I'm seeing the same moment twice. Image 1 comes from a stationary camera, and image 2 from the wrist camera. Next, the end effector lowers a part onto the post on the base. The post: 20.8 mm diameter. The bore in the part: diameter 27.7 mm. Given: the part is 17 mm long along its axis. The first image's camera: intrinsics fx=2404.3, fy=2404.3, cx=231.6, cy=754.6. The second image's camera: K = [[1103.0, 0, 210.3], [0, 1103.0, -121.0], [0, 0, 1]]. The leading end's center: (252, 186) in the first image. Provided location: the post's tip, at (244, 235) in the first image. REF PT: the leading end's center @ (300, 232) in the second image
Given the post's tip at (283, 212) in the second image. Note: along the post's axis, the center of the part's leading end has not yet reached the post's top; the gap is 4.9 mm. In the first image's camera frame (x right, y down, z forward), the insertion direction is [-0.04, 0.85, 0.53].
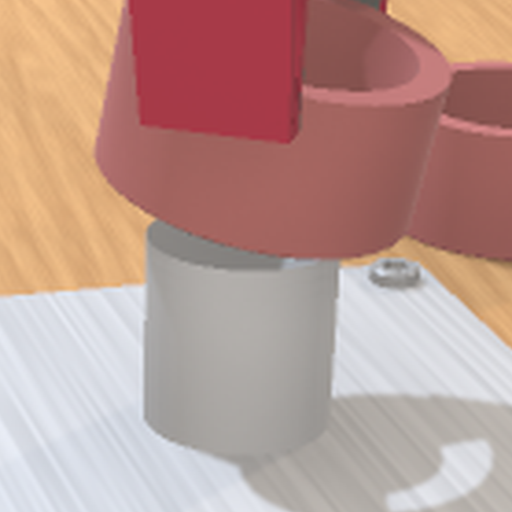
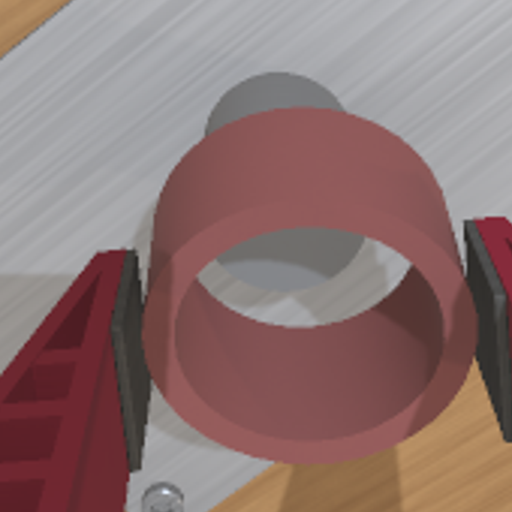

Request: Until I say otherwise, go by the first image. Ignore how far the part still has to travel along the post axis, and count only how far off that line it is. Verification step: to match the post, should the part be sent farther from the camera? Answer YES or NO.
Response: NO

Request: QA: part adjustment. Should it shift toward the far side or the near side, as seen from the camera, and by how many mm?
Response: Near side, 1.6 mm

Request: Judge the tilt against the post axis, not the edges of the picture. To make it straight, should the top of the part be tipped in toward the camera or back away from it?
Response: It should be tipped 4 degrees back away from the camera.
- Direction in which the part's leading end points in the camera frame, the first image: [-0.22, 0.79, 0.57]
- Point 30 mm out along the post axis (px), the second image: (295, 359)
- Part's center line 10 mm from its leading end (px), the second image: (305, 292)
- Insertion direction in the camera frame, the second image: [0.03, -0.16, 0.99]
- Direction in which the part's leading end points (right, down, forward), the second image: [0.02, -0.35, 0.94]
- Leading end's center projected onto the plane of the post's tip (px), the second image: (298, 213)
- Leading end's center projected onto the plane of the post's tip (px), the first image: (250, 230)

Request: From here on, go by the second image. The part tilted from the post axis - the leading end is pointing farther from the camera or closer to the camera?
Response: Closer

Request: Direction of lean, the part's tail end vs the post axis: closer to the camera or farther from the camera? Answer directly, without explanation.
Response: Farther
